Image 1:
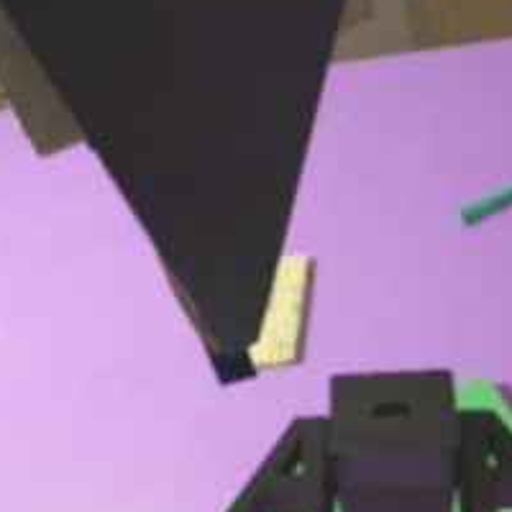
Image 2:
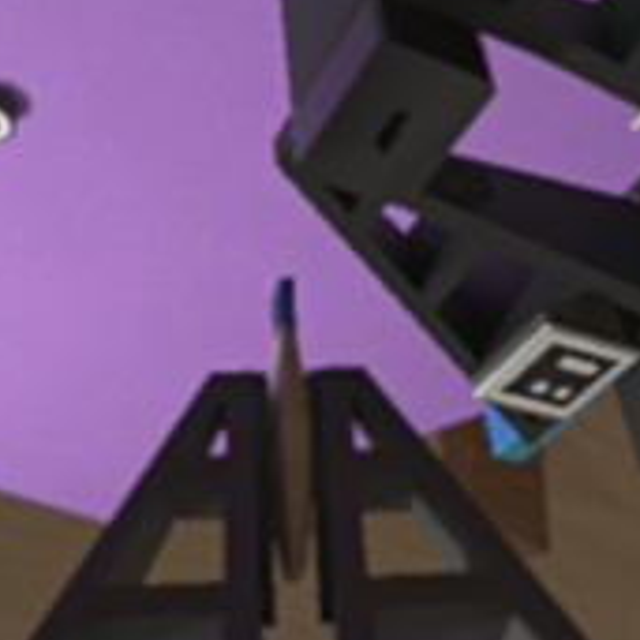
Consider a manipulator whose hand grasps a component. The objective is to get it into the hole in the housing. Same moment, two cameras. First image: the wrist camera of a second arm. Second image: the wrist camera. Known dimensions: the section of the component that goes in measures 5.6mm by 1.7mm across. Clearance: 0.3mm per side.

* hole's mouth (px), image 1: [392, 409]
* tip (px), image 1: [238, 378]
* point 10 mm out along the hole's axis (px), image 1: [390, 362]
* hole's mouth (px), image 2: [393, 130]
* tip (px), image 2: [281, 289]
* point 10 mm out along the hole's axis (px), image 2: [405, 197]
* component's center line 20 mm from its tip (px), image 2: [288, 437]
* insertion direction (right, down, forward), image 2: [-0.05, -0.82, 0.57]
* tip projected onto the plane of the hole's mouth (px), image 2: [279, 255]
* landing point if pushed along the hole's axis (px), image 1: [246, 402]
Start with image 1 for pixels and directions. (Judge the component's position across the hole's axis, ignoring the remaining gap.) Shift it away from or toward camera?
Toward
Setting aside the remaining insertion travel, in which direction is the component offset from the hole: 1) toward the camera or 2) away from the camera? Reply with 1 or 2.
2
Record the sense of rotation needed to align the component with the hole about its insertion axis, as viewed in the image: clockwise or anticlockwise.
clockwise
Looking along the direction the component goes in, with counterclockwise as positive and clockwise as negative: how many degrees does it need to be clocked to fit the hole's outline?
-14°
